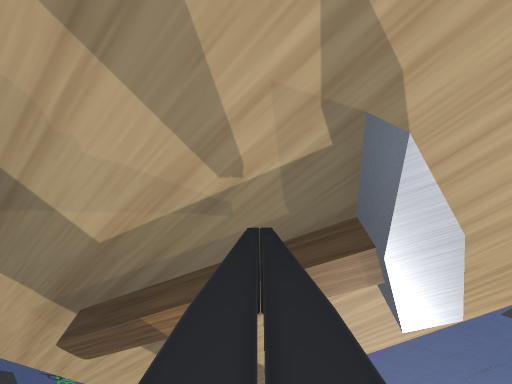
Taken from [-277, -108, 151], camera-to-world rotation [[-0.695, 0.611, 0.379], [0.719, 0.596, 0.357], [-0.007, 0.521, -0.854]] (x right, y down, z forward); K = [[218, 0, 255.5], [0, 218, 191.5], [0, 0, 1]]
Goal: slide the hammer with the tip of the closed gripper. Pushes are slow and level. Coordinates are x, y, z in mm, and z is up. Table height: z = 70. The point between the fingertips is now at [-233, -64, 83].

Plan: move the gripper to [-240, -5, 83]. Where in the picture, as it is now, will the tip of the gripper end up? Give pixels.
[353, 288]

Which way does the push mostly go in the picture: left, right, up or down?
right

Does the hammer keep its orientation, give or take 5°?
No.

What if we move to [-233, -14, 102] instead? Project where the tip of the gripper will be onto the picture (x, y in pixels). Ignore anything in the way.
[344, 327]

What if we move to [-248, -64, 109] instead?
[298, 267]
